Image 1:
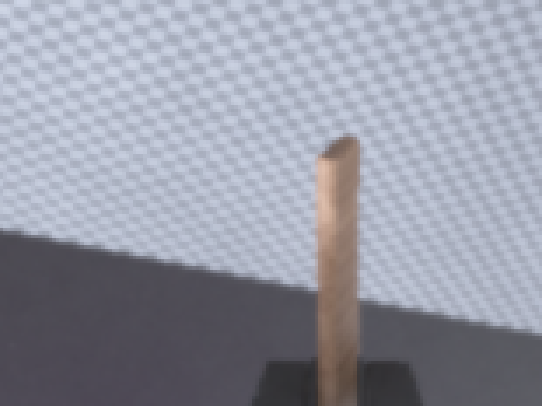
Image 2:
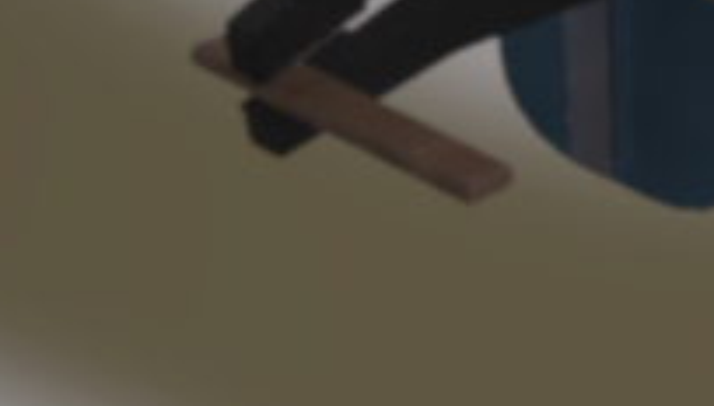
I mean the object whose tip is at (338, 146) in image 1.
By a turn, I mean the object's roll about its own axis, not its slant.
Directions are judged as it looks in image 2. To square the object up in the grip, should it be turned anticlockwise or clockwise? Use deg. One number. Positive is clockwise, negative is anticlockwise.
-20
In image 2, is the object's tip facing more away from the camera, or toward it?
toward
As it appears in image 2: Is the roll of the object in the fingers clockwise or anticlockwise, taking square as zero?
clockwise
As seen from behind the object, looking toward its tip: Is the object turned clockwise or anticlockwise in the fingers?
anticlockwise
